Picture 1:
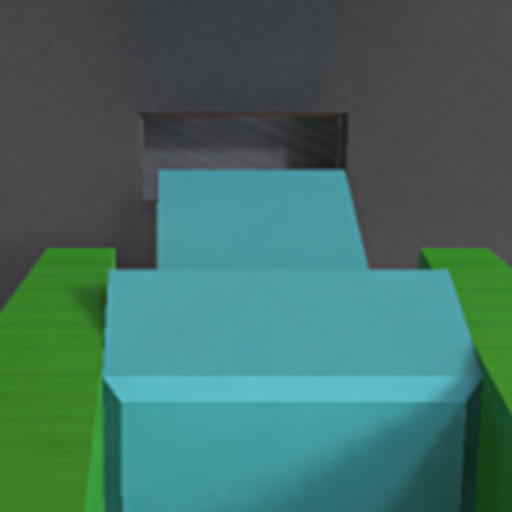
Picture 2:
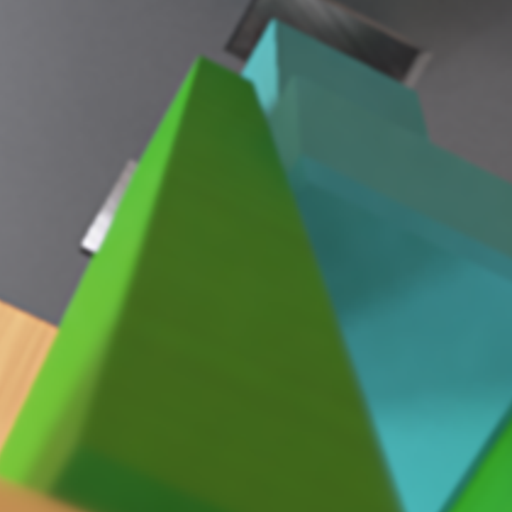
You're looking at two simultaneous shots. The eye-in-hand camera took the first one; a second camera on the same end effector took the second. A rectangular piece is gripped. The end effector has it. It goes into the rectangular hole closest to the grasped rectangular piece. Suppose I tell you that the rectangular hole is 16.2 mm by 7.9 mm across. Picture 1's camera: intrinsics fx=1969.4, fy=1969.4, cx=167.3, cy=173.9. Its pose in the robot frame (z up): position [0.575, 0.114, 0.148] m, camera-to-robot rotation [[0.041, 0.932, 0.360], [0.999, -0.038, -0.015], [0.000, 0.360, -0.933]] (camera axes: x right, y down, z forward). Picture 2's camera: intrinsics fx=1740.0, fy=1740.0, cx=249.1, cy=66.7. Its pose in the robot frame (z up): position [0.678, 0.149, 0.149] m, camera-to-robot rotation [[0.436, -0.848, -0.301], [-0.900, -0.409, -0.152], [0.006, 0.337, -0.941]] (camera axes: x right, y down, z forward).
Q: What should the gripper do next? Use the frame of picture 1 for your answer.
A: It's lined up and straight, so push it straight in.

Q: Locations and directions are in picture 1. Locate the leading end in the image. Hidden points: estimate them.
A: (250, 202)

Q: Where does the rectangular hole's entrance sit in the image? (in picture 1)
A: (240, 164)

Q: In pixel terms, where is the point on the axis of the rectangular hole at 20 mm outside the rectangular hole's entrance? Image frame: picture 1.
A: (250, 261)

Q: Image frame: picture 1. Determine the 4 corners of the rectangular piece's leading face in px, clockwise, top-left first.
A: (168, 175), (333, 175), (331, 229), (168, 229)

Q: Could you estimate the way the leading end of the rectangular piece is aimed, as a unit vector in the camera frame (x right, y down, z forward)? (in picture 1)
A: [0.00, -0.36, 0.93]

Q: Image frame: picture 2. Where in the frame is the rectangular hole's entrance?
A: (328, 51)

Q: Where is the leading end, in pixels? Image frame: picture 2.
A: (328, 81)

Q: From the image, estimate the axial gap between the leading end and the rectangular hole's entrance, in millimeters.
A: 9 mm

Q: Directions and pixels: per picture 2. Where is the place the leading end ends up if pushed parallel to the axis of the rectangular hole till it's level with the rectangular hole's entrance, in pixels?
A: (324, 49)

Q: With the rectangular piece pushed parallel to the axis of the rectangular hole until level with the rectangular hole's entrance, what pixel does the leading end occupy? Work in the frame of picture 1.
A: (246, 163)

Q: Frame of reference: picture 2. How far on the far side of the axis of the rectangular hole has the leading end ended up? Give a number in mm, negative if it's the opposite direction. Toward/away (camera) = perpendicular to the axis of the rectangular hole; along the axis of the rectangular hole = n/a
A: 0
